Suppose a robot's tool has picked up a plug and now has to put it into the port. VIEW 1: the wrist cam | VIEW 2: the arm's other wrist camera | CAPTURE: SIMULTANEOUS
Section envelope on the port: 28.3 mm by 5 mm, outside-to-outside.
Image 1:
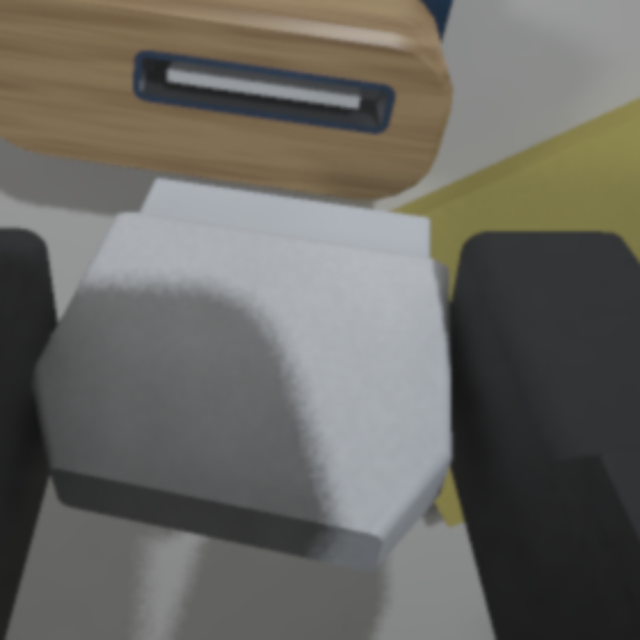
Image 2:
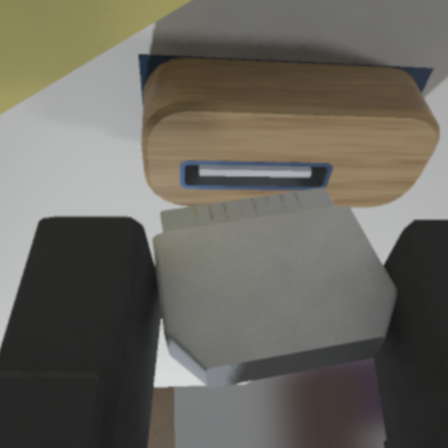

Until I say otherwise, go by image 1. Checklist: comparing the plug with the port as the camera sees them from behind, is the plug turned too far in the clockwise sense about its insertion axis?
No
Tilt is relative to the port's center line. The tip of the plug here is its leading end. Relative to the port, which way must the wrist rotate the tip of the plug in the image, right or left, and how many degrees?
Left, 6 degrees
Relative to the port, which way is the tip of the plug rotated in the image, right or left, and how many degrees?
Right, 6 degrees
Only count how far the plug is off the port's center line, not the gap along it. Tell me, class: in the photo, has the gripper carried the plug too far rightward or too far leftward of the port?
It has carried it too far rightward.
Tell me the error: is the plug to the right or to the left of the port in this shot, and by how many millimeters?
To the right, 4.4 millimeters
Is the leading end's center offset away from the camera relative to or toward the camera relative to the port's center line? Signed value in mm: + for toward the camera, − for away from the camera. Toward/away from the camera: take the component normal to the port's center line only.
-5.1
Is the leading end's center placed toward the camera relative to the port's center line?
no
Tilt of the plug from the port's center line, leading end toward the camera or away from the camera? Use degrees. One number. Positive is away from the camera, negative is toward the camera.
-5
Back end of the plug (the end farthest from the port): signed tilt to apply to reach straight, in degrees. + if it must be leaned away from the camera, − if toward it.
-5°
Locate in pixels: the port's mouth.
(263, 92)
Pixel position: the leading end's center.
(288, 213)
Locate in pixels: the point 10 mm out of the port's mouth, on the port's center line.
(254, 142)
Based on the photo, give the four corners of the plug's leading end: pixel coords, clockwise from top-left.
(155, 176), (431, 216), (424, 250), (158, 209)
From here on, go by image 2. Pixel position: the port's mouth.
(256, 176)
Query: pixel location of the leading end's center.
(244, 209)
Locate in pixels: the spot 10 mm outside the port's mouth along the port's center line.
(262, 212)
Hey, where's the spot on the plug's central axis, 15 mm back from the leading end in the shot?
(266, 275)
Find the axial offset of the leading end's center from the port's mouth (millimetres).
14.3
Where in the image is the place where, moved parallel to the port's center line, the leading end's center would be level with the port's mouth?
(236, 154)
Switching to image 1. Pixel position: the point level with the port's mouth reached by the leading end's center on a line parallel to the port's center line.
(295, 134)
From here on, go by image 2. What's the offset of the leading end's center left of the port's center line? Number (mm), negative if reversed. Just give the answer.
3.1
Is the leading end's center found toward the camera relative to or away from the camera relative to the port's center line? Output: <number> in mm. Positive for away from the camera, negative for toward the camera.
-6.0
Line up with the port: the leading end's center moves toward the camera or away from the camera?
away
